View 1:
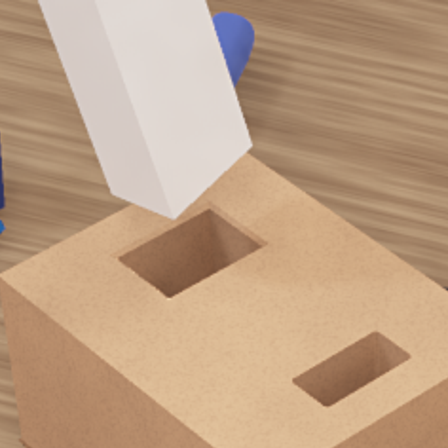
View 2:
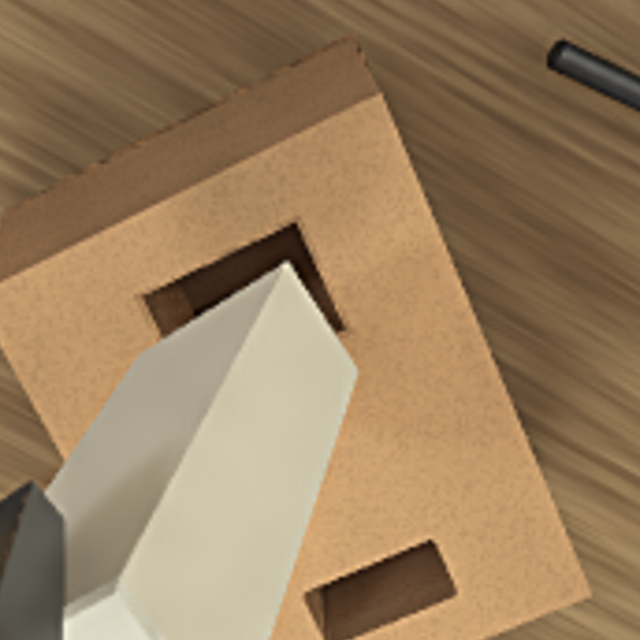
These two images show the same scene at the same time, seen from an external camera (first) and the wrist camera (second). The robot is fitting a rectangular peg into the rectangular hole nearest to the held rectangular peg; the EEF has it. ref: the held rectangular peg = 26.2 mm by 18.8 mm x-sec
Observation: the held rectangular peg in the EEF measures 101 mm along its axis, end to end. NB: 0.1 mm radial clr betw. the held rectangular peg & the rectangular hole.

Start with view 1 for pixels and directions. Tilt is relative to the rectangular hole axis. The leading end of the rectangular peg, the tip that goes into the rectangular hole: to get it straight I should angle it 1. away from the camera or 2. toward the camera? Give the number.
2
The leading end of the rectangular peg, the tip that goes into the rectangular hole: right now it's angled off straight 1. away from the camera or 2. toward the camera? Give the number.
1
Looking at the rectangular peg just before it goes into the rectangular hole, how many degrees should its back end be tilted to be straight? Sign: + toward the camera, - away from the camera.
-2.1°
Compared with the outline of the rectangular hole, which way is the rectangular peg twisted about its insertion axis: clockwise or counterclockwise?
It's twisted counterclockwise.
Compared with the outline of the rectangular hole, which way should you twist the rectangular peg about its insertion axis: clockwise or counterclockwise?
Twist it clockwise.
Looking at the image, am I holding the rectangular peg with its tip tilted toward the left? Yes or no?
No
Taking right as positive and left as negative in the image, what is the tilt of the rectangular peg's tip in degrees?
11.5°
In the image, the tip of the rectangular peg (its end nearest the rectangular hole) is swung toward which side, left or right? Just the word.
right
